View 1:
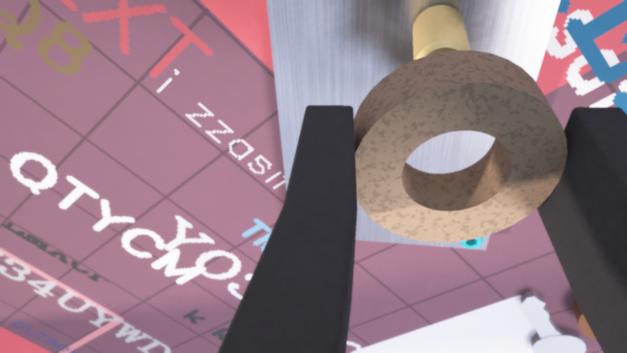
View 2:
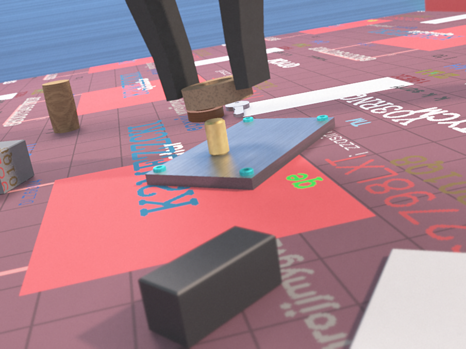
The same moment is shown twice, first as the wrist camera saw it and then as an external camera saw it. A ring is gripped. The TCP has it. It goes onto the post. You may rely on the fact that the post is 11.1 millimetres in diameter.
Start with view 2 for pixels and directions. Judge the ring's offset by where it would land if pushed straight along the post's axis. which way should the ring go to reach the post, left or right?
left

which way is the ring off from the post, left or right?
right

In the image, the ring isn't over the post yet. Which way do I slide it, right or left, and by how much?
Left, 4.6 mm

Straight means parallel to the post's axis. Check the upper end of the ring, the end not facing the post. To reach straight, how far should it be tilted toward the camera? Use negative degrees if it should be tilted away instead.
3°

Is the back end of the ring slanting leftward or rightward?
It slants leftward.

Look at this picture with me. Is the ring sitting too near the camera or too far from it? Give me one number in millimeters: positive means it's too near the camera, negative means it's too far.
-9.8 mm
